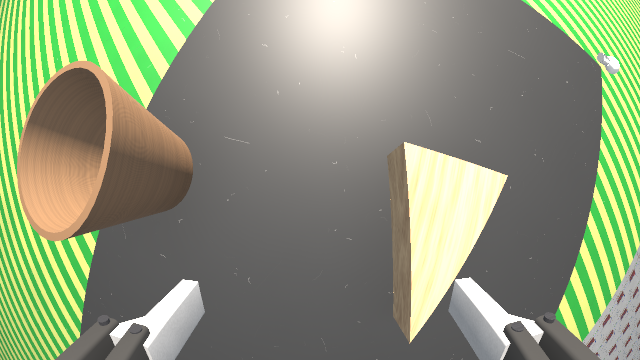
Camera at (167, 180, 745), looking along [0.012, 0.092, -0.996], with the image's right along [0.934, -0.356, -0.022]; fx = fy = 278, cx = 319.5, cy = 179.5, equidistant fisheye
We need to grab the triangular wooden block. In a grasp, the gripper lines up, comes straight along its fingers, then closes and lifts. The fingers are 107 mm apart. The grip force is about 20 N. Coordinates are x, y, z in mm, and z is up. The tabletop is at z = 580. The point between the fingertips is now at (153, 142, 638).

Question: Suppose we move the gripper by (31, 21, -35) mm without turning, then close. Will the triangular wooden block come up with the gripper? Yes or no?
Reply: No

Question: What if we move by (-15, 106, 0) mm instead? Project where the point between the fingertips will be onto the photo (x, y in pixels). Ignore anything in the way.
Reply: (210, 83)

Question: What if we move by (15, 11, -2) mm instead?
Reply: (352, 265)

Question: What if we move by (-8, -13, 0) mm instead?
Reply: (318, 338)

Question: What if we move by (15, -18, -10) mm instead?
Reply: (373, 318)

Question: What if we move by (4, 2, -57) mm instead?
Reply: (331, 265)

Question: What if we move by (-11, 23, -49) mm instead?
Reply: (294, 245)
